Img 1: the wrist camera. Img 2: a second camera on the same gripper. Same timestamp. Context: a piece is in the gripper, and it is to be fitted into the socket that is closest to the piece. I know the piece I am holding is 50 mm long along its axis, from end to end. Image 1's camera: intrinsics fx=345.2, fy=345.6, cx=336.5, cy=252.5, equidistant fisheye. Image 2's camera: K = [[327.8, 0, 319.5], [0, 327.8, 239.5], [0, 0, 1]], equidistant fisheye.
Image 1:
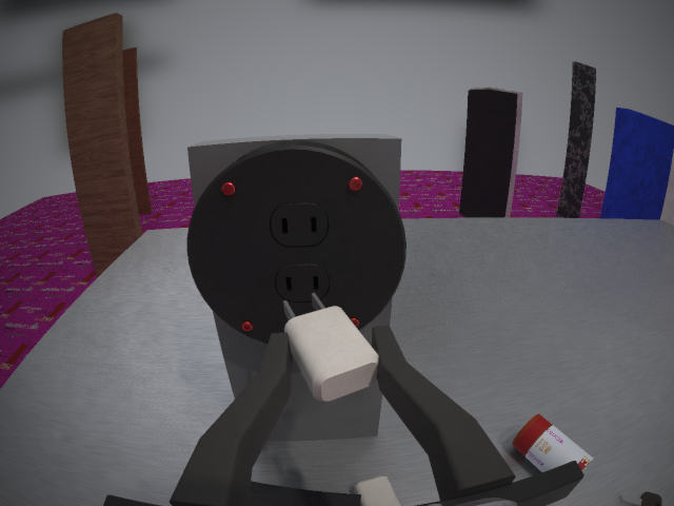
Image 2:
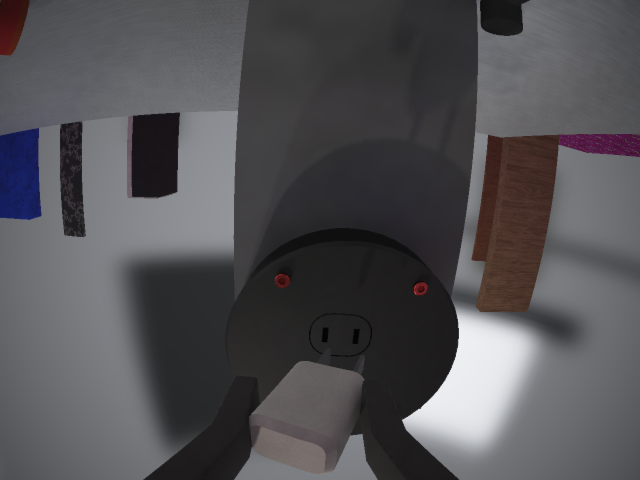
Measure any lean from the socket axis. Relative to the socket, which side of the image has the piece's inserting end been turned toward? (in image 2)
Right
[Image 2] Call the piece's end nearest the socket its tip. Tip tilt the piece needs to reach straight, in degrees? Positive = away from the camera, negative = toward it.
-7°
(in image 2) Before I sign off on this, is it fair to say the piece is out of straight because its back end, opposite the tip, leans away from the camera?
No
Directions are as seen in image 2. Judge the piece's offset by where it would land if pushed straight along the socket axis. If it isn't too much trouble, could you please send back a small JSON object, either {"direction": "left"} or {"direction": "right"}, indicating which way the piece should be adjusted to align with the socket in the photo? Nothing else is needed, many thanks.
{"direction": "left"}
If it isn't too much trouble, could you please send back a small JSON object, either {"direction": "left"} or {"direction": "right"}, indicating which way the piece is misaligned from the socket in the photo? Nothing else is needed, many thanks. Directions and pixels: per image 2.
{"direction": "right"}
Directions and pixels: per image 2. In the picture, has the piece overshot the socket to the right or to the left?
It has overshot to the right.
